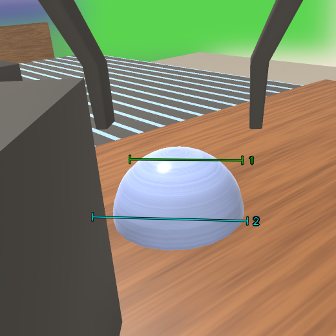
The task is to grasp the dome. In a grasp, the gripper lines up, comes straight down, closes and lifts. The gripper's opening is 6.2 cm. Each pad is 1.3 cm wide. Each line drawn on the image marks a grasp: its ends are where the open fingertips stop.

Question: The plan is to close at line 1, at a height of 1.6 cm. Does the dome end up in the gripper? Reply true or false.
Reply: false
